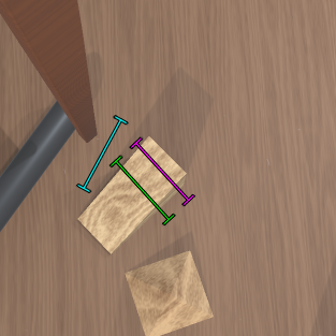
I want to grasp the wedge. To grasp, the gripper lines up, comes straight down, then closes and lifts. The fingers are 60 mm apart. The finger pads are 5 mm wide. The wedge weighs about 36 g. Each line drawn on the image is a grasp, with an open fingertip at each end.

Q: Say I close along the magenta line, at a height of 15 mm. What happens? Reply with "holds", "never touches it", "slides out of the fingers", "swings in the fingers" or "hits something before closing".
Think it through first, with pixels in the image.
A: Open fingertips: [136, 143] and [188, 200]
Way in: clear.
The fingers overlap it by 22 mm from their tips.
Width at the pads: 37 mm
Once gripped, the pads press on it head-on.
Weight: about 36 g
Center of mass: [140, 189], 21 mm horizontally from the middle of where it's gripped
The pads can hold that.
Answer: holds
